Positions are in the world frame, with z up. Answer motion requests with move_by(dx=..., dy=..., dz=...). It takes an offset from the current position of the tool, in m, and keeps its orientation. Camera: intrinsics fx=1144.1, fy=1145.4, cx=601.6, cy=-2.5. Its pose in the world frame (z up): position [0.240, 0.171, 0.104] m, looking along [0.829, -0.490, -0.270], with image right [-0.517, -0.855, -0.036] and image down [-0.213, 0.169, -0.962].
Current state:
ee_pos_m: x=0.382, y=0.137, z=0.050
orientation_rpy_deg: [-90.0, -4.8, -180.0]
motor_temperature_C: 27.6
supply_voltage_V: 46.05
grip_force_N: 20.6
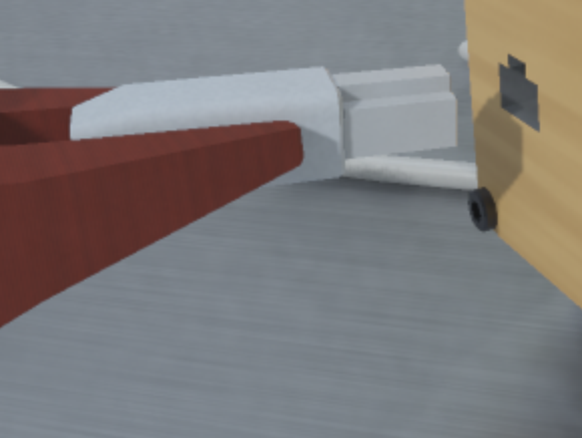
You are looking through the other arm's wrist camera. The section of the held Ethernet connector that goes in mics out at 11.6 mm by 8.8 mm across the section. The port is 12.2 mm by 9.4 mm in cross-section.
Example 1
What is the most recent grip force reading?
20.6 N
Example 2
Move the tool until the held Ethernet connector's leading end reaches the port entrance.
move_by(dx=0.002, dy=-0.012, dz=-0.002)
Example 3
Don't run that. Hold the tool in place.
move_by(dx=0.000, dy=0.000, dz=0.000)
